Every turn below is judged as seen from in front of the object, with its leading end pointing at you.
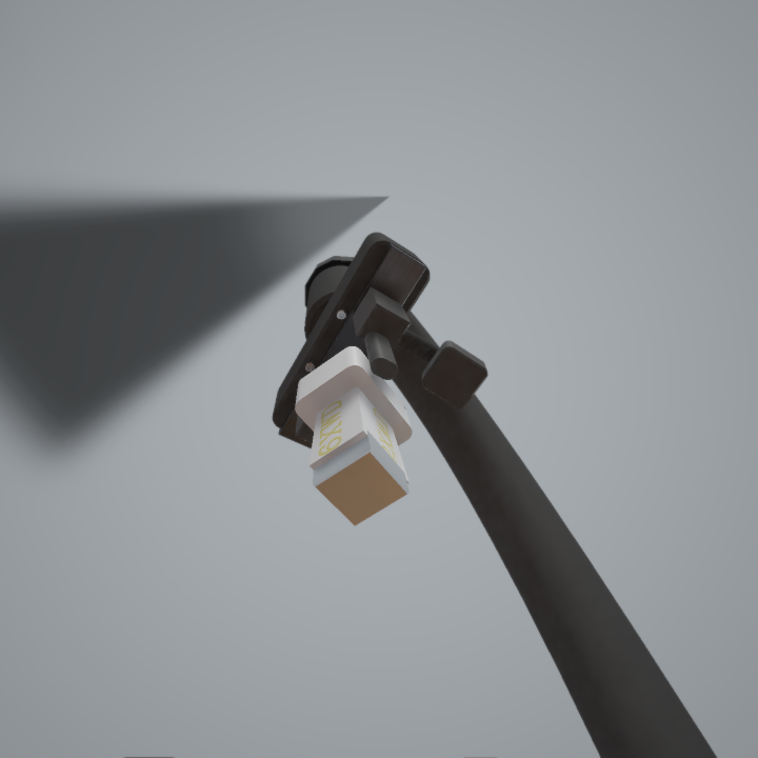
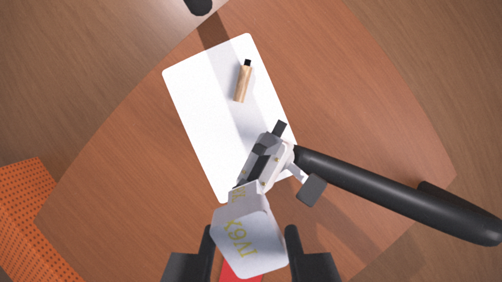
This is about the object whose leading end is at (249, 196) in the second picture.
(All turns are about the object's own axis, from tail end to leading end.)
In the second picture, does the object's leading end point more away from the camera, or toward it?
away
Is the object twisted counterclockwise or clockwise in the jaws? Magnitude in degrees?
clockwise, 23°
